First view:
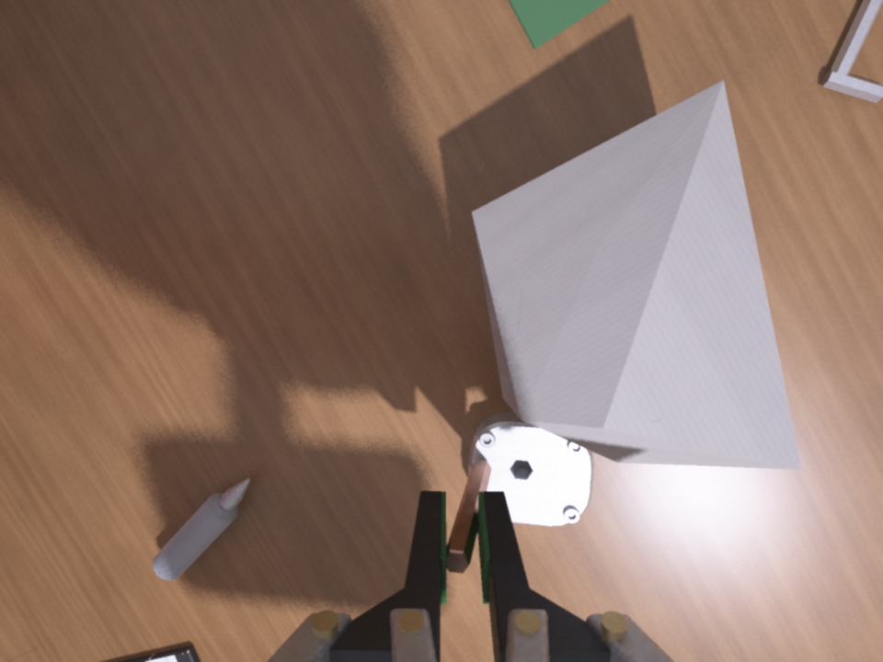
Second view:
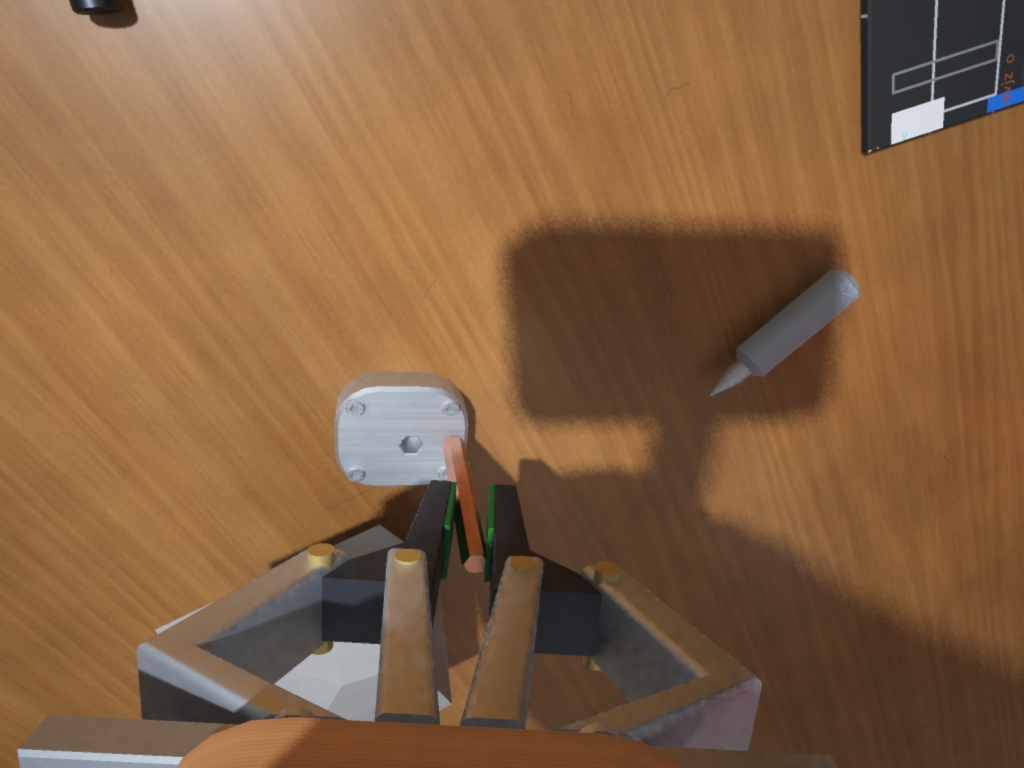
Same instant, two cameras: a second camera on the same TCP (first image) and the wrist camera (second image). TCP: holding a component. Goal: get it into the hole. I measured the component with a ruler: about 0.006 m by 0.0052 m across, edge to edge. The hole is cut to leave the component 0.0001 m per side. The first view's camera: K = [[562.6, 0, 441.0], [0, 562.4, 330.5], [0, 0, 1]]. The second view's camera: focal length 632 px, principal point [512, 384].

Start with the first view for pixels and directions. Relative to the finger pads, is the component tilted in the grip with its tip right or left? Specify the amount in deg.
Right, 10 deg

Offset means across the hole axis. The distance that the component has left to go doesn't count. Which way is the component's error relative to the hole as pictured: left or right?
Left

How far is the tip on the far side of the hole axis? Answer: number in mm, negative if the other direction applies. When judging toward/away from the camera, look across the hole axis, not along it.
2.0

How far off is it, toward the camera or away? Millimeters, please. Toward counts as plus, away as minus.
-2.0 mm

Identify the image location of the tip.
[481, 467]

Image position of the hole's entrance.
[521, 469]

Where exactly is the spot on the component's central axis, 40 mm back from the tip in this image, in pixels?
[462, 540]

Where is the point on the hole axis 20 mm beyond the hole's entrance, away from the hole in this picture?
[518, 502]

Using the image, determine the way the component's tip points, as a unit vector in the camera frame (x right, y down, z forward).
[0.18, -0.18, 0.97]

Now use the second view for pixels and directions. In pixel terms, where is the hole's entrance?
[411, 445]

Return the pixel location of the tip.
[453, 444]

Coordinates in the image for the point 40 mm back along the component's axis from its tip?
[470, 536]

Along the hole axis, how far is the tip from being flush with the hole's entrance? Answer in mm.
0.2 mm

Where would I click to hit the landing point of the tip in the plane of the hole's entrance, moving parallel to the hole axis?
[453, 444]

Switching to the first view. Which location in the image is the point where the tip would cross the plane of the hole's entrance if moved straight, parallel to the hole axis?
[481, 467]

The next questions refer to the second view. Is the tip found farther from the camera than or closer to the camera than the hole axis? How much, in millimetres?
Farther, 1.4 mm

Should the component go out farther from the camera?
No
